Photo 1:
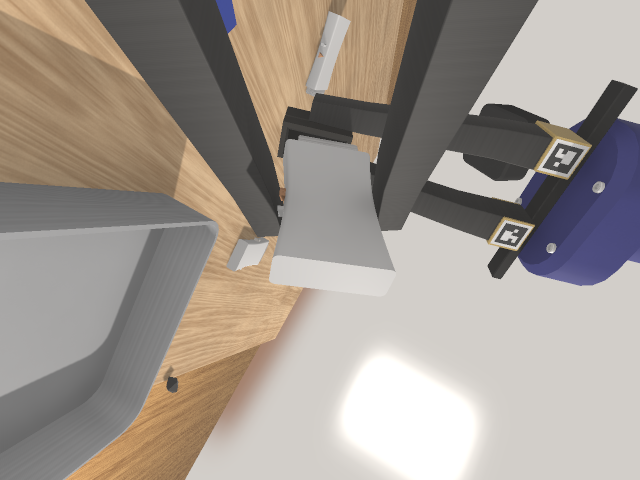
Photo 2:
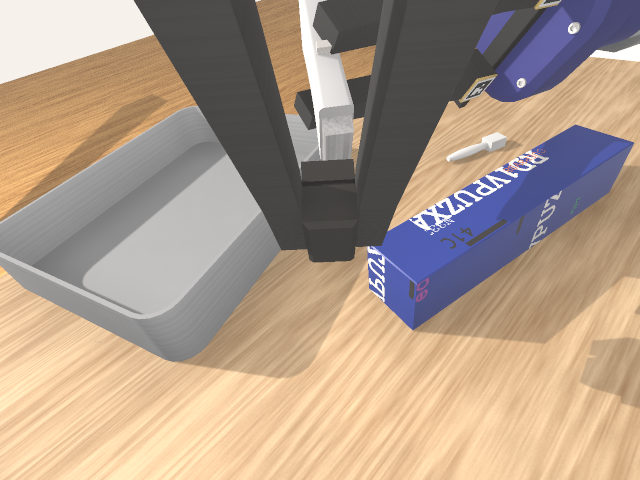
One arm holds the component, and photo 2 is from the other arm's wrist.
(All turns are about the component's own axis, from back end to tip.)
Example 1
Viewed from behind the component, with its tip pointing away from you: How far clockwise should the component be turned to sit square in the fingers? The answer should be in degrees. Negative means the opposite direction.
-14.7
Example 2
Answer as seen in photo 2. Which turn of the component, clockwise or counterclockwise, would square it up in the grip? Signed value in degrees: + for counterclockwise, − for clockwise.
-14.7
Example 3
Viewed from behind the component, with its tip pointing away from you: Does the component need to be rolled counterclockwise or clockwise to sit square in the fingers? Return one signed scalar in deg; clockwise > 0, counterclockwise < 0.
-14.7
